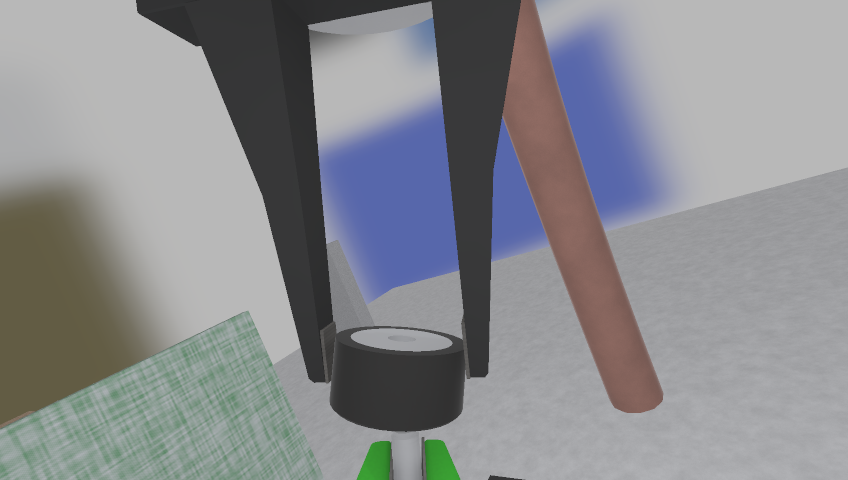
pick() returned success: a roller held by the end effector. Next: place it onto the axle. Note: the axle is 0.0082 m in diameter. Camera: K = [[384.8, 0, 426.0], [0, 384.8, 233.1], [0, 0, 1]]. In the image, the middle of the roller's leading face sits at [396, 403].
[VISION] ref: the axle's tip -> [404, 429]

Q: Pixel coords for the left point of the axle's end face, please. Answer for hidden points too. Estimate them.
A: [394, 430]
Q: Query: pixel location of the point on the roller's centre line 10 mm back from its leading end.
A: [399, 369]
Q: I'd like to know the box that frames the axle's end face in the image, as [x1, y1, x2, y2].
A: [394, 425, 414, 433]
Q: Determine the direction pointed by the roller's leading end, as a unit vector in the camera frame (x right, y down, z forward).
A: [-0.08, 0.99, -0.06]
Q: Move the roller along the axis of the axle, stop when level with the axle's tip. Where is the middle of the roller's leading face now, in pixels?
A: [398, 426]
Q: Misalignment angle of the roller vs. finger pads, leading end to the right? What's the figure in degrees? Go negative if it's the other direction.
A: -9
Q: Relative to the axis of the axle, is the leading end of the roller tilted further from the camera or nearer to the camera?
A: further
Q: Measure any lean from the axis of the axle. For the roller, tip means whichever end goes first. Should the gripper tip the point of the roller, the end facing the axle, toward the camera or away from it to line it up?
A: Toward the camera
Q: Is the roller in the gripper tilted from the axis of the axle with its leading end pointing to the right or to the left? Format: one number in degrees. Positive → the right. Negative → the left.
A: -9
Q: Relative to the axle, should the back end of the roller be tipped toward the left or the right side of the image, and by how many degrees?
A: Toward the left side, 9 degrees
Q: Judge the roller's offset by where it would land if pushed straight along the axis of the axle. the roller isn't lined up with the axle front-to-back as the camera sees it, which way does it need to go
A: forward, toward the camera
